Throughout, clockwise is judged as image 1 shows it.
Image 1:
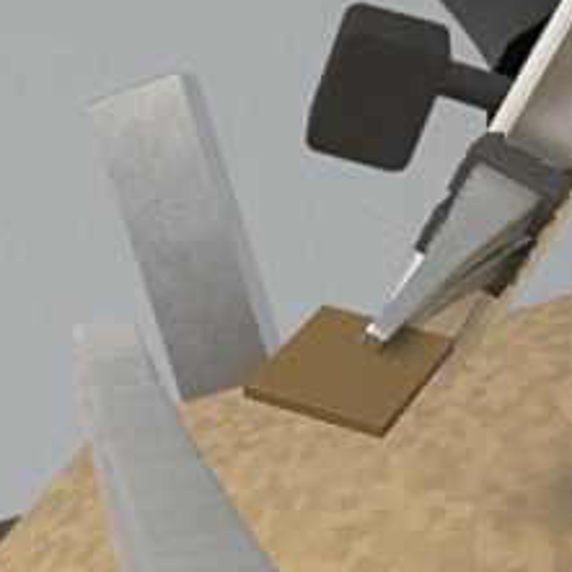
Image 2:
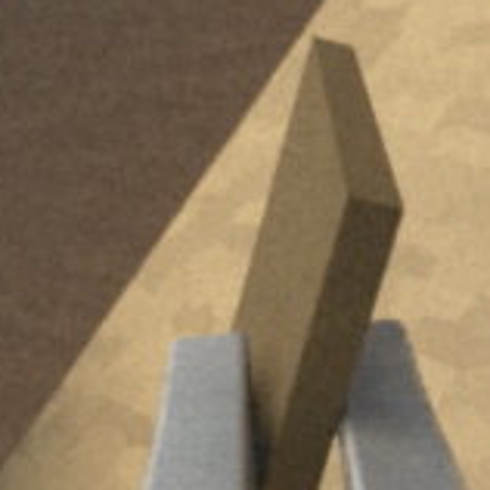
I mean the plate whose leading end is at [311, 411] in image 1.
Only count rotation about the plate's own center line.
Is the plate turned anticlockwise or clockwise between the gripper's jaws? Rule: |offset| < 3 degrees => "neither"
Anticlockwise
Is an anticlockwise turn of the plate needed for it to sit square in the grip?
No
